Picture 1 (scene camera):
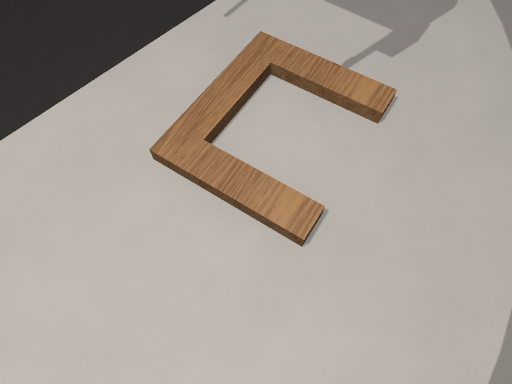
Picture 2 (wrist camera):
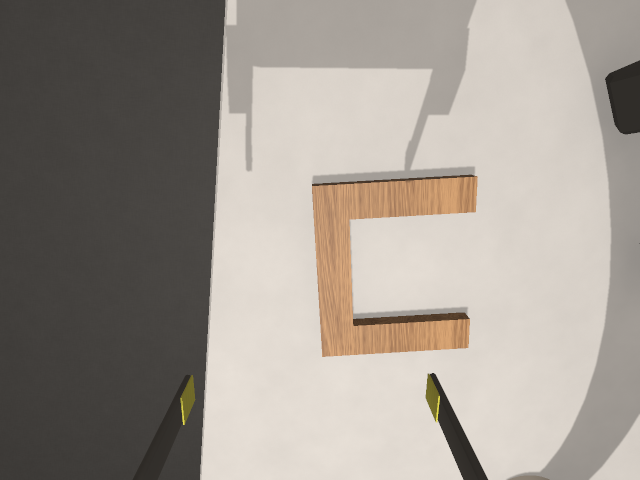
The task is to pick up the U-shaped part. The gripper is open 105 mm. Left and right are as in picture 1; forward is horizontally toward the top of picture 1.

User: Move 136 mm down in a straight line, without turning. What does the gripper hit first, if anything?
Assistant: Nothing
